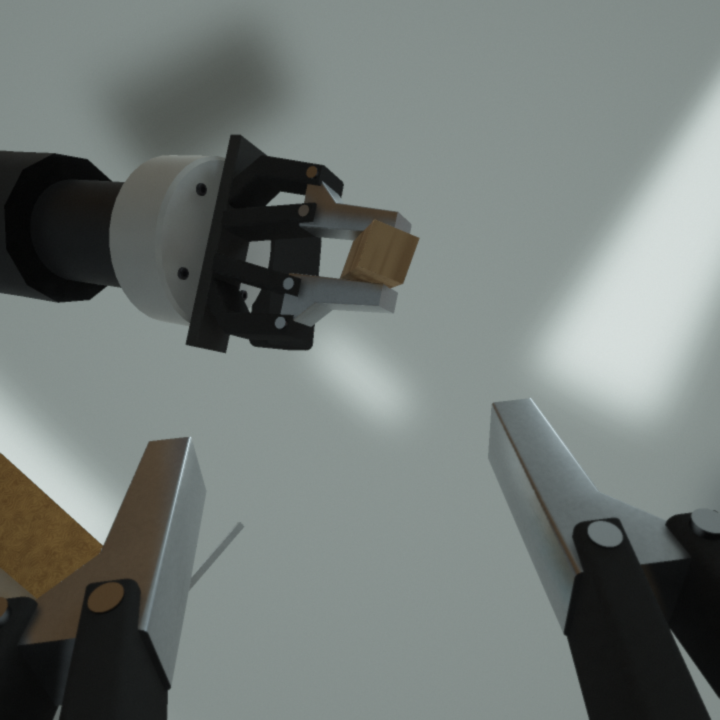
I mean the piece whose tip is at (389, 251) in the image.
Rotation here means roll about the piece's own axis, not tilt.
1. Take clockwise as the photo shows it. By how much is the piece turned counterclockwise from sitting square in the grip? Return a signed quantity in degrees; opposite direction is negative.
-8

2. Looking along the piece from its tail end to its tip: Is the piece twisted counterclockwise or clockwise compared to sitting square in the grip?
counterclockwise

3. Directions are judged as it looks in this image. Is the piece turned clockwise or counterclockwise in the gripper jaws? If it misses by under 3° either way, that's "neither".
clockwise
